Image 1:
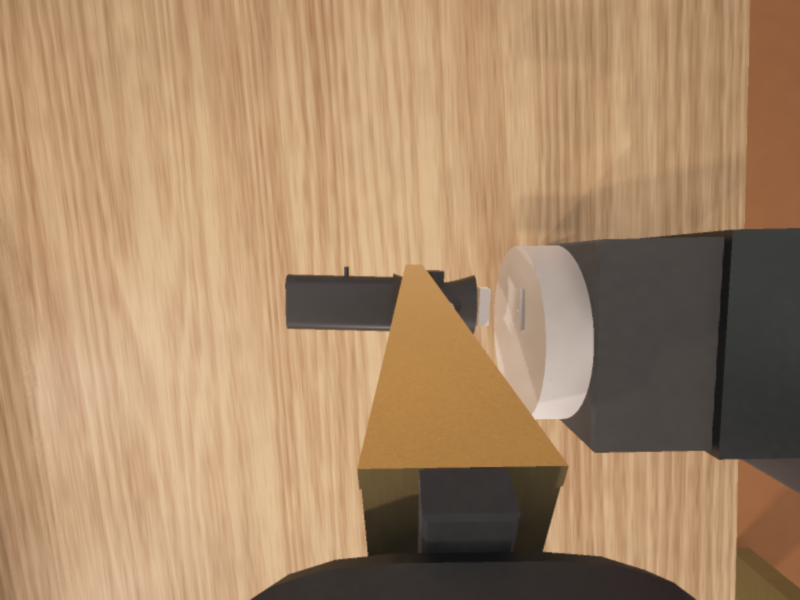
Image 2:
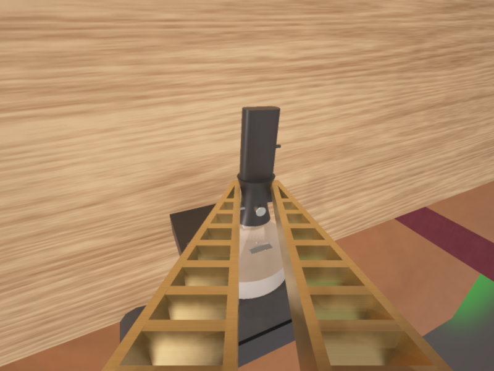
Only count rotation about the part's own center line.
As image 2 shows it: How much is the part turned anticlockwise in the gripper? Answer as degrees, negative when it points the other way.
20
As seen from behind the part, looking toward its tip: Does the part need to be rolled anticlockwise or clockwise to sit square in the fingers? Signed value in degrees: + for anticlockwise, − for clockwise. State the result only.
-20
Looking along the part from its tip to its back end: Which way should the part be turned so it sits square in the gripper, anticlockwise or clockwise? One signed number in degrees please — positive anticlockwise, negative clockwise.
20
